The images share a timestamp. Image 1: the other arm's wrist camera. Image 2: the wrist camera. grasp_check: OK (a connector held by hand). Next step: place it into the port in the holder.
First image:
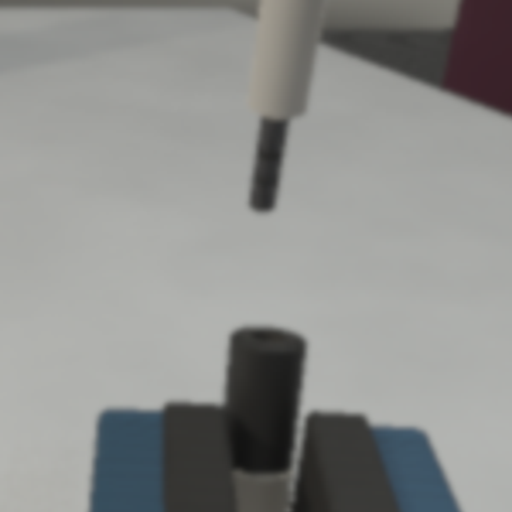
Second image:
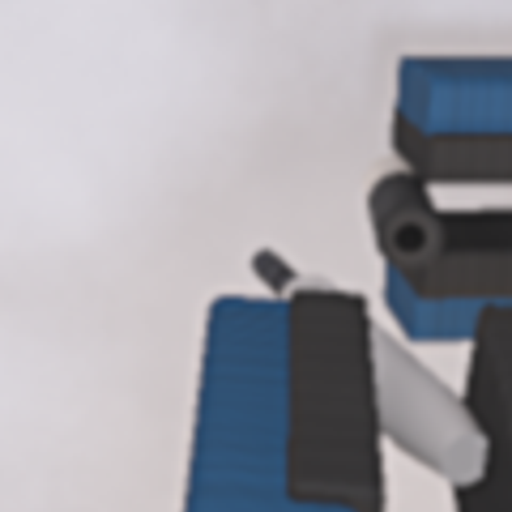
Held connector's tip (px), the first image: (261,208)
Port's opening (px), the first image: (268,336)
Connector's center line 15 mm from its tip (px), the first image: (278,98)
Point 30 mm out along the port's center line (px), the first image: (297,58)
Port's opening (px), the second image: (410,238)
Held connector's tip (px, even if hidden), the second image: (263,261)
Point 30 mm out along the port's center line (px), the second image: (439,334)
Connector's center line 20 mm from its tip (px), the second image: (330,326)
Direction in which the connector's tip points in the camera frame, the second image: [-0.31, -0.27, 0.91]
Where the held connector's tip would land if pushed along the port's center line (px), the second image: (264,230)
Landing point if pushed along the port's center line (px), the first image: (253,293)
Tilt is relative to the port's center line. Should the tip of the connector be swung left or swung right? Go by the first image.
It should be swung right.
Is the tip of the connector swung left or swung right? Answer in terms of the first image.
It's swung left.
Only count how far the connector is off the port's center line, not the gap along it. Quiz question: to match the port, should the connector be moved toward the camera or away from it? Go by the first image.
Toward it
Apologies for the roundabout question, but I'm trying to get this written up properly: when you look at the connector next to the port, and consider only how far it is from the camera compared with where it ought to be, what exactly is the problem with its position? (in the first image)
It's too far from the camera
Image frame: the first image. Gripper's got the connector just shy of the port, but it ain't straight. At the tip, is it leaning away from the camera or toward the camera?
Away
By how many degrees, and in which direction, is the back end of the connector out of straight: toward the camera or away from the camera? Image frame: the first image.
20°, toward the camera
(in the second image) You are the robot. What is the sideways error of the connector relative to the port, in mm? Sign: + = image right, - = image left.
-18 mm
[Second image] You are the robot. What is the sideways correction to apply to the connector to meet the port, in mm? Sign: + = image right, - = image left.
+18 mm
